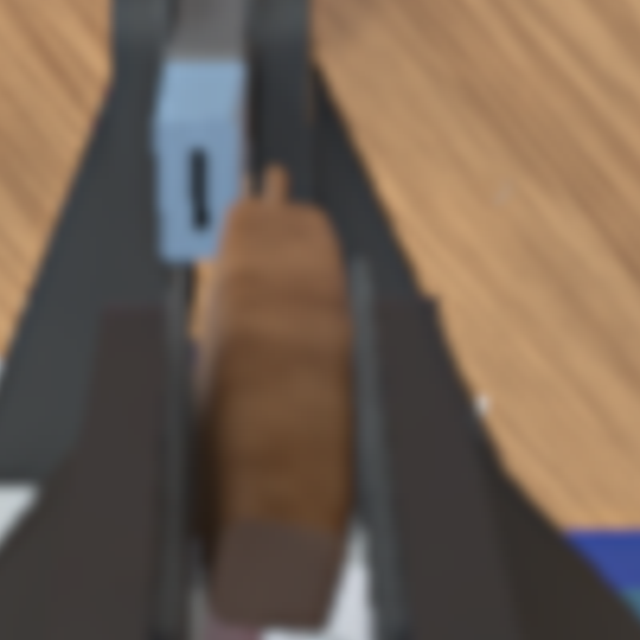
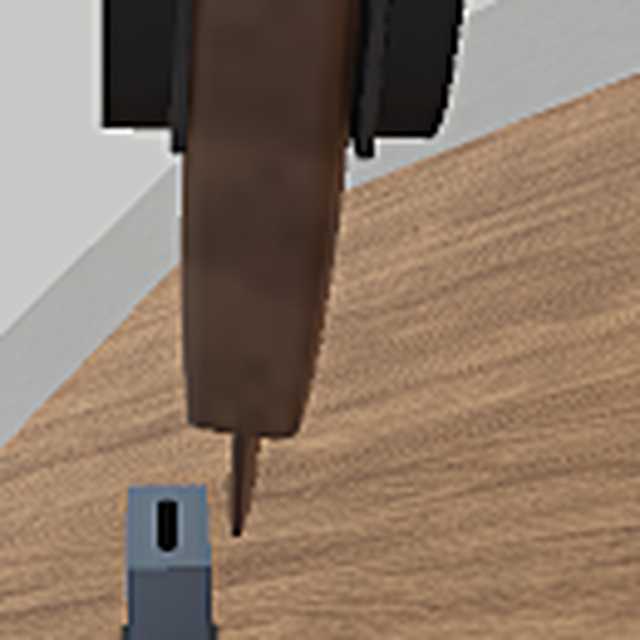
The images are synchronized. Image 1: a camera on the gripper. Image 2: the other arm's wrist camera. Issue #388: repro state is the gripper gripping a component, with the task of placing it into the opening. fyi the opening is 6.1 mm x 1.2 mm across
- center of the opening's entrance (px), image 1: [199, 190]
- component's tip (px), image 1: [268, 193]
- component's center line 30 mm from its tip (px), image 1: [276, 480]
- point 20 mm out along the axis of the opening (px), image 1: [175, 366]
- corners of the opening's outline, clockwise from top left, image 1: [187, 147], [206, 147], [210, 232], [191, 232]
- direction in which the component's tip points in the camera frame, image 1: [-0.02, -0.53, 0.85]
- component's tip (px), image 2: [241, 521]
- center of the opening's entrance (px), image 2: [167, 524]
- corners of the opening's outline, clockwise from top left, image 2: [157, 500], [177, 499], [178, 550], [158, 550]
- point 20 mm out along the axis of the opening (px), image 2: [161, 184]
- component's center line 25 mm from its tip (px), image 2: [272, 80]
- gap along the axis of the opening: 0 mm
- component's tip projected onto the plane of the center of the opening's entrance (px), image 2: [241, 524]
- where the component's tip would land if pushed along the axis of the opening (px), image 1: [268, 191]
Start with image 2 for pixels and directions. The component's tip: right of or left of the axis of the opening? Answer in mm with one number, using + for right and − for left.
4
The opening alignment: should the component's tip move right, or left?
left
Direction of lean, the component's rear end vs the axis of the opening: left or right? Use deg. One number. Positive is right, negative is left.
3.0
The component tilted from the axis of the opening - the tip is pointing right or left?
left
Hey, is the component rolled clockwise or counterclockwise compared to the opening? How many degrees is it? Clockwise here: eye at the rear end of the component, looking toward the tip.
clockwise, 13.1°
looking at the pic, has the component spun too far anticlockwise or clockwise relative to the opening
clockwise
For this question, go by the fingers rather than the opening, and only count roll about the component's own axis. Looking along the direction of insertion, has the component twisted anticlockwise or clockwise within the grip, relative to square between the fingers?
clockwise
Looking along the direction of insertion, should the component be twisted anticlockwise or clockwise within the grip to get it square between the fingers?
anticlockwise
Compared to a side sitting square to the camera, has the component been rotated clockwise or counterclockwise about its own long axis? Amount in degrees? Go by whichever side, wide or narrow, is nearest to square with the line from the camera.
clockwise, 8.6°
